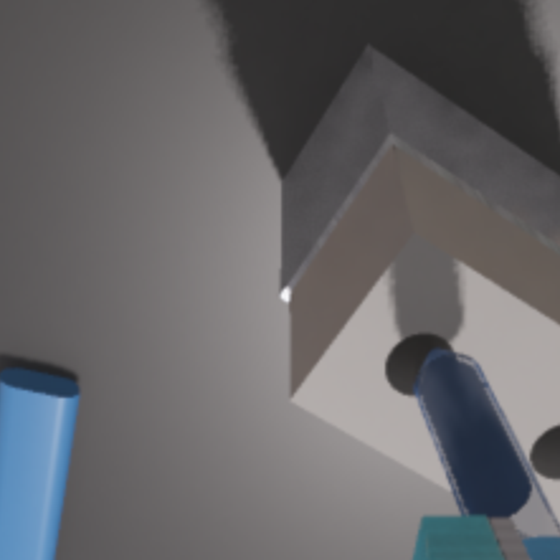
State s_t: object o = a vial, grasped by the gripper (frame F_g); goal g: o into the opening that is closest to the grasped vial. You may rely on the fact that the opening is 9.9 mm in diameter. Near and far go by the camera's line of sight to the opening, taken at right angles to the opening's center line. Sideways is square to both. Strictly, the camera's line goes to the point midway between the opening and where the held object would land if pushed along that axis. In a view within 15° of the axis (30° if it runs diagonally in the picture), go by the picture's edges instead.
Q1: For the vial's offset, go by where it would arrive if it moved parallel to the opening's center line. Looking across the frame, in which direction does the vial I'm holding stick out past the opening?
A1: To the right.

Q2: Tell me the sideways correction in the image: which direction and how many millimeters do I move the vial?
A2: Left, 2.4 mm

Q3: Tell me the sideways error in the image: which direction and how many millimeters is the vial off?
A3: Right, 2.4 mm

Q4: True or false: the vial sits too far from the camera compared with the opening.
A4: False

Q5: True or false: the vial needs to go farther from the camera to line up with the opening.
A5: True

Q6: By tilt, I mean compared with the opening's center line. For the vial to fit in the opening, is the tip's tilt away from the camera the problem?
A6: No

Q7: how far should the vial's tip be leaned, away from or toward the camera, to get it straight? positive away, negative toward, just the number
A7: +2.0°

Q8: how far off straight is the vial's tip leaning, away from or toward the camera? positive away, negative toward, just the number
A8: -2.0°

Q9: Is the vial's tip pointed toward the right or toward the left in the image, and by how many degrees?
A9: Toward the left, 5.1°
